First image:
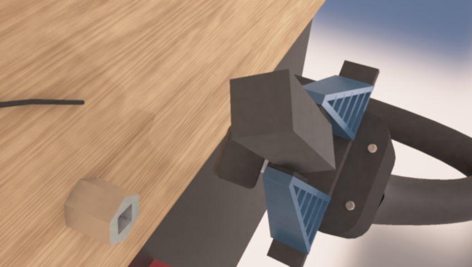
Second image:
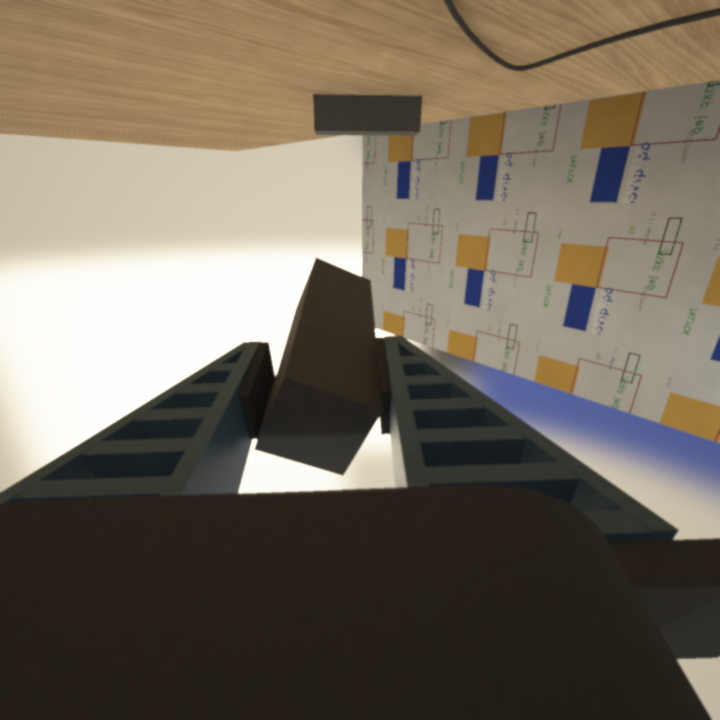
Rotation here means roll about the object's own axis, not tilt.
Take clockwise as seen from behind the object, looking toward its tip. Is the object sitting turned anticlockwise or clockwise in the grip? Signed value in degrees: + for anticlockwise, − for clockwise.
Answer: -26
